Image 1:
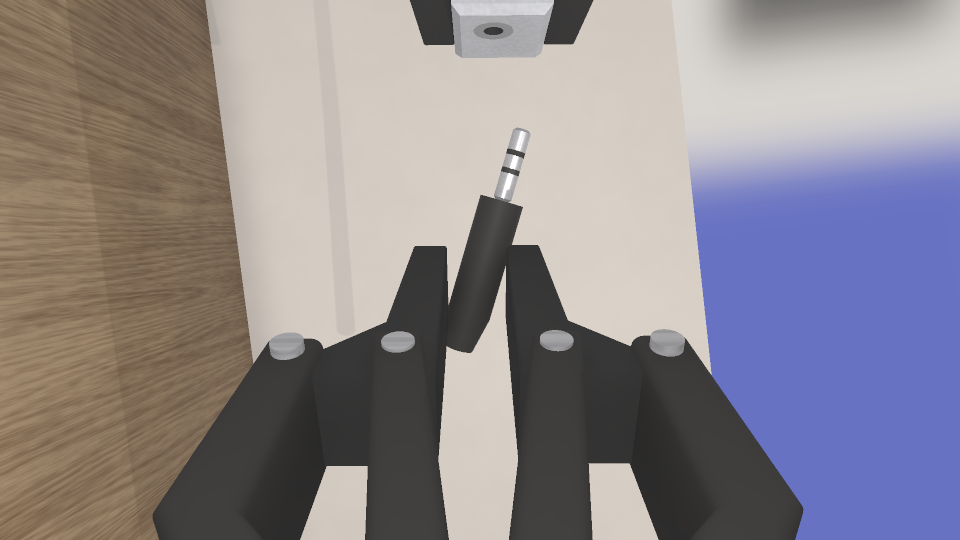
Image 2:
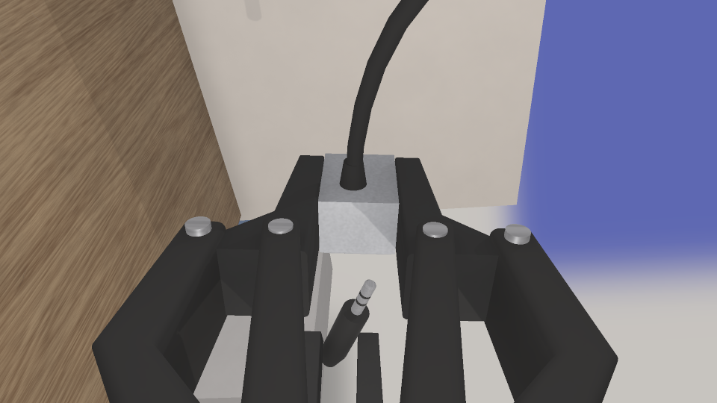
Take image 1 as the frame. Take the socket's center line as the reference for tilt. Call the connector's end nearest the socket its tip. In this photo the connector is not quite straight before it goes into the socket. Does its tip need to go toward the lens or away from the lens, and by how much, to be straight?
Away from the lens, 8°
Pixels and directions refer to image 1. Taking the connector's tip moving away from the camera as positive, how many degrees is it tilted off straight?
-8°
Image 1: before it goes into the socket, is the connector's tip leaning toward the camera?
yes
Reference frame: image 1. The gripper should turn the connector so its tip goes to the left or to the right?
So the tip goes to the left.
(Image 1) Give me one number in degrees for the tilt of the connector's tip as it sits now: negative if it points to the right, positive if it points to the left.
-17°
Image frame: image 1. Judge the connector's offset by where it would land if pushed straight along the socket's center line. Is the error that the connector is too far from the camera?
Yes
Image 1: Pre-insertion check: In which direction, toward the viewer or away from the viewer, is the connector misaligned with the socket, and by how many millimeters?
Away from the viewer, 2.7 mm
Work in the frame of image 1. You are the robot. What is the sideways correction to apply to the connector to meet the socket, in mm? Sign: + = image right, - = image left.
-5.3 mm
